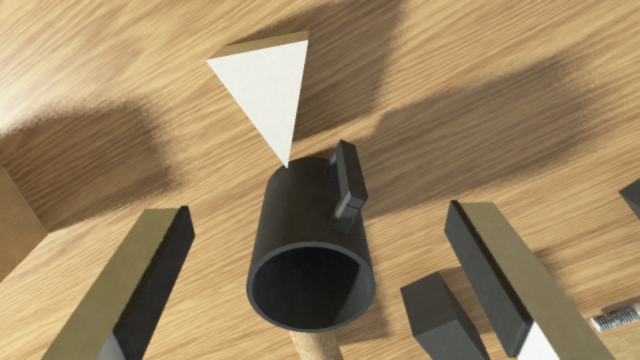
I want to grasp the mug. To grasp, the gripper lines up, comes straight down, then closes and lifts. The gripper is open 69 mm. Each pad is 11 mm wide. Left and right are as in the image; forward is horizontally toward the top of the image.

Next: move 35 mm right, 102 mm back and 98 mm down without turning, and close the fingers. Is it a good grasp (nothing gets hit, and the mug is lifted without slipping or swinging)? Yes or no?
Yes

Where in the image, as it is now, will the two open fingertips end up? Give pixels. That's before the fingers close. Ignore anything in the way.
(317, 253) and (422, 251)
